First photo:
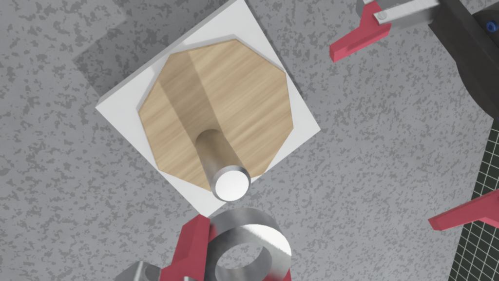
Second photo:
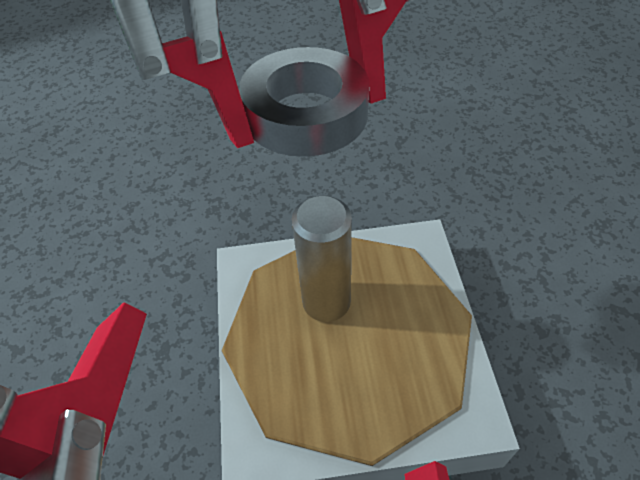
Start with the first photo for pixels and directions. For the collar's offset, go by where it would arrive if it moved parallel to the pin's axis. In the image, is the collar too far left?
Yes

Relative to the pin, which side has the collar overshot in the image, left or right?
Left

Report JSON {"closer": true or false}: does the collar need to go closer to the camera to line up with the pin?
{"closer": true}

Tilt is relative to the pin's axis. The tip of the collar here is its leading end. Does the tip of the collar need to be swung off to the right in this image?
No.

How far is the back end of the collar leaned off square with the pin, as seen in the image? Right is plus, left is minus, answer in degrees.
-2°

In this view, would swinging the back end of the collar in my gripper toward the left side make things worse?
Yes
